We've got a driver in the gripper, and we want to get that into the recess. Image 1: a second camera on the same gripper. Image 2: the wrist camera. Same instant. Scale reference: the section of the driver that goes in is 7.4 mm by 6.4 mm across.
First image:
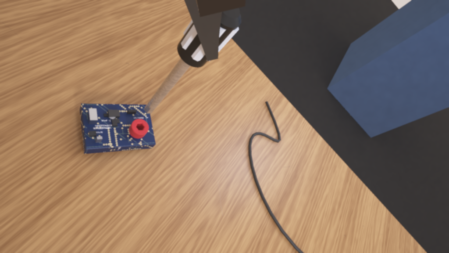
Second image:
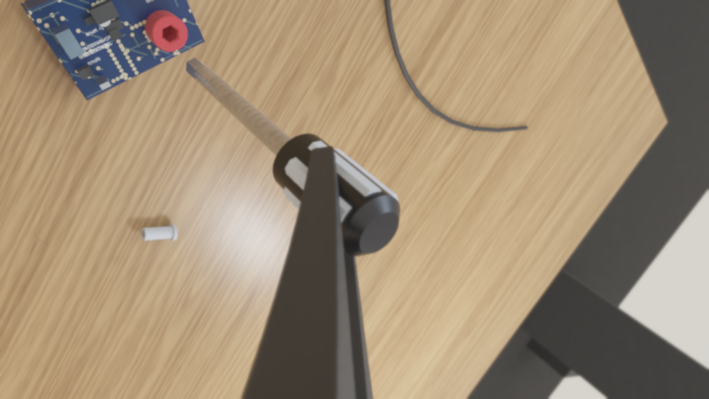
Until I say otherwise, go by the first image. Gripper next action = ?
Swing the driver's back end 2 deg up in the image, pivoting on its tip. Move the driver 3.7 mm right and 2.0 mm up in the image. Then guide it straight in.
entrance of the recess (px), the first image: (140, 126)
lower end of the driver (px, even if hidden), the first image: (148, 110)
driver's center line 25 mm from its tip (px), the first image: (159, 96)
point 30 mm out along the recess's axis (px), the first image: (150, 112)
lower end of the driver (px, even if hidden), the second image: (193, 66)
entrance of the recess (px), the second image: (170, 34)
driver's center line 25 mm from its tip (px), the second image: (220, 90)
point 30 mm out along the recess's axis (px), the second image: (196, 55)
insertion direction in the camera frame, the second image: [-0.59, -0.50, 0.64]
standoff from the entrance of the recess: 35.6 mm
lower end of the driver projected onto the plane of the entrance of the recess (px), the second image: (162, 40)
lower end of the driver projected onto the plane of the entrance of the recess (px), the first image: (136, 127)

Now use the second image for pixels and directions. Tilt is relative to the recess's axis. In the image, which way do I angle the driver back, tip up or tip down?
Tip down

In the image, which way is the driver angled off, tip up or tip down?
Tip up

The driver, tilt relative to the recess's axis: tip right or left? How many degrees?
1 deg left
